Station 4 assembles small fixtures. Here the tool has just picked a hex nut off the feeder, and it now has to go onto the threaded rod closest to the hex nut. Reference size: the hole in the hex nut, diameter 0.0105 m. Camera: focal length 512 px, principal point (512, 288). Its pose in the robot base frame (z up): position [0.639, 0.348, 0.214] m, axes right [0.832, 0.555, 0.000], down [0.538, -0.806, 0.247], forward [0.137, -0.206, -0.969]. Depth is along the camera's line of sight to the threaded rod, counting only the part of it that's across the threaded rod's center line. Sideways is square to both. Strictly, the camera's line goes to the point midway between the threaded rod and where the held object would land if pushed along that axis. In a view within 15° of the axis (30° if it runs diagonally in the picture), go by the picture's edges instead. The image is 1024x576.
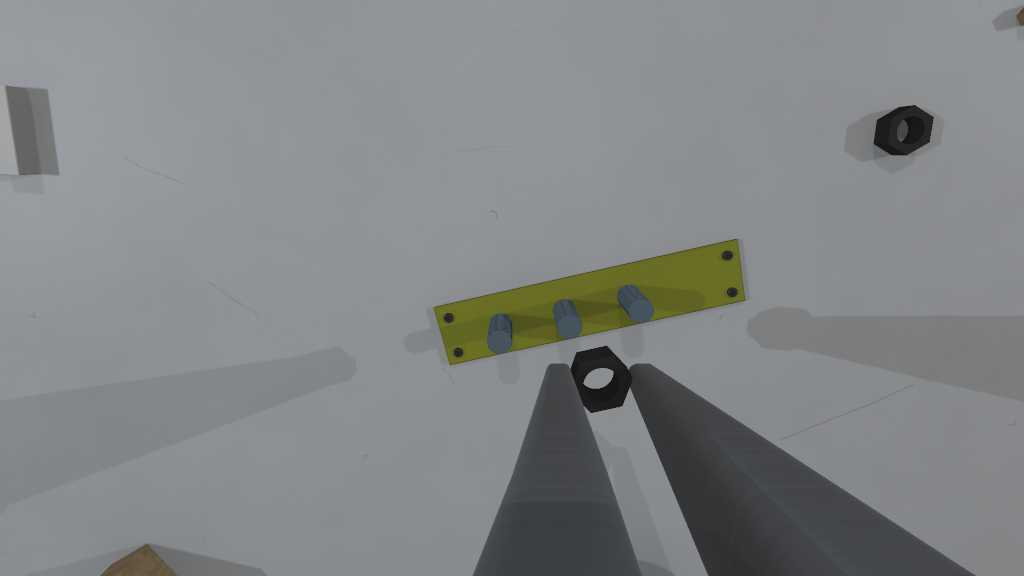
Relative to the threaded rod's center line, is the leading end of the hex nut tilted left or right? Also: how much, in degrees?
1° left

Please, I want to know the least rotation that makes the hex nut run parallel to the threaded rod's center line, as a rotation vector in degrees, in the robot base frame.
[1, -1, 0]

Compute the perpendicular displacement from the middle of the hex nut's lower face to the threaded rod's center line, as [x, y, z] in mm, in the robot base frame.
[-2.3, -2.1, 0.0]

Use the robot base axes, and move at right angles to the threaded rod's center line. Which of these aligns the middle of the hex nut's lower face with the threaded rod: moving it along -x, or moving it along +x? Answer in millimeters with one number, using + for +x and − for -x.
-2.3
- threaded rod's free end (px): (570, 327)
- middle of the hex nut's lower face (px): (596, 372)
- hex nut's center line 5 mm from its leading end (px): (599, 379)
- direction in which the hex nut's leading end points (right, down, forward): [-0.02, -0.25, 0.97]
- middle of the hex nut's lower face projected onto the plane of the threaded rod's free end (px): (578, 326)
